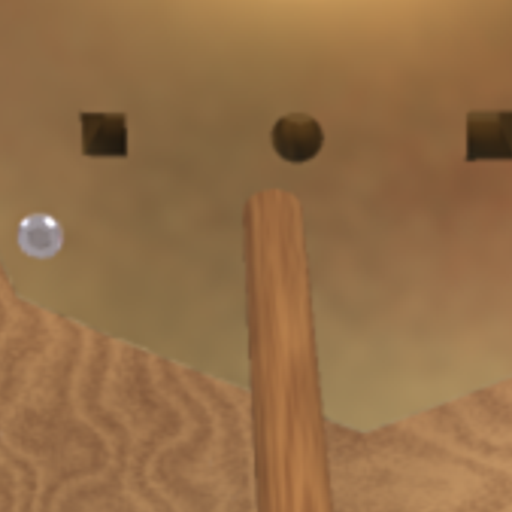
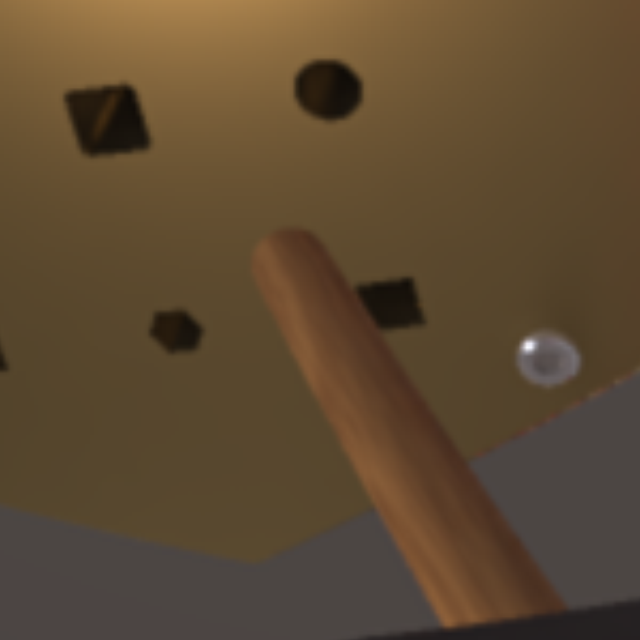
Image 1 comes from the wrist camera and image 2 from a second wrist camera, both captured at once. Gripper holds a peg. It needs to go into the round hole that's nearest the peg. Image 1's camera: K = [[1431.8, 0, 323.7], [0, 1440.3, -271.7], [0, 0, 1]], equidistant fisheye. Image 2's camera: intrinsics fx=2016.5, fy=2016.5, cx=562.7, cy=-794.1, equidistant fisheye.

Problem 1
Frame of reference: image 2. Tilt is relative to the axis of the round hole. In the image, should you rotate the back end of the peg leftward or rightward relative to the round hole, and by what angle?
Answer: Leftward, 16°
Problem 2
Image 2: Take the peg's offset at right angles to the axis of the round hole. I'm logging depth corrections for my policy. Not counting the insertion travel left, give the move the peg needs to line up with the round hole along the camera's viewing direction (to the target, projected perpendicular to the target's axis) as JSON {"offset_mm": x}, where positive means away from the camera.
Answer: {"offset_mm": -1.6}
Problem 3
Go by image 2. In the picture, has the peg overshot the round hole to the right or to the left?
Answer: It has overshot to the right.
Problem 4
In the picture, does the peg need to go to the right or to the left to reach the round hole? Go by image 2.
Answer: It needs to go to the left.
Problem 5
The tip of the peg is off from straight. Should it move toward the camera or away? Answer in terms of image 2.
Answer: toward
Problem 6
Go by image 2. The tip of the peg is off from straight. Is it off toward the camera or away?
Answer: away
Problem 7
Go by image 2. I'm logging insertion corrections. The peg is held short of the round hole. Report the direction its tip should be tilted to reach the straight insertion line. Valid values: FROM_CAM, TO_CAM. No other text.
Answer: TO_CAM
